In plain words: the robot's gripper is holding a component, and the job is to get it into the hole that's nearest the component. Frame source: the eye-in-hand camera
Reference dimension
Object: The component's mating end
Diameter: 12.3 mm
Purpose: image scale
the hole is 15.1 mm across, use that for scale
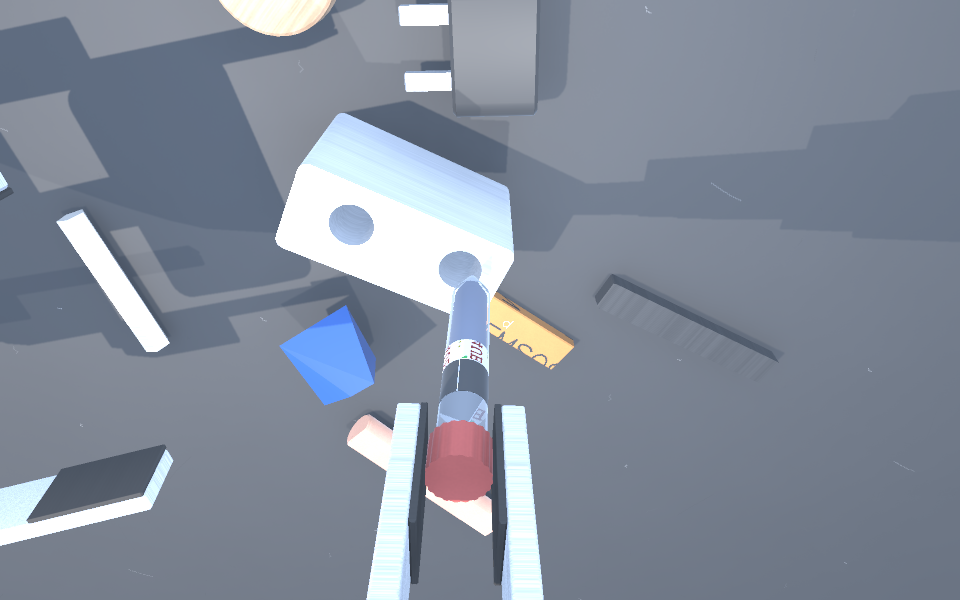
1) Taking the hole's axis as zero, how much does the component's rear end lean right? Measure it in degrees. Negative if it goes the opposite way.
-1
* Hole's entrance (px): (460, 270)
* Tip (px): (472, 279)
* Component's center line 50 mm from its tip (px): (465, 374)
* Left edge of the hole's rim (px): (438, 268)
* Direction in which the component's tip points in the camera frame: [0.03, -0.54, 0.84]
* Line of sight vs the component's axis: 31°
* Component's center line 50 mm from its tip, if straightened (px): (468, 374)
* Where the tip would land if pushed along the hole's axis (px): (472, 268)
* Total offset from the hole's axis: 4.5 mm
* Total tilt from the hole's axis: 1°
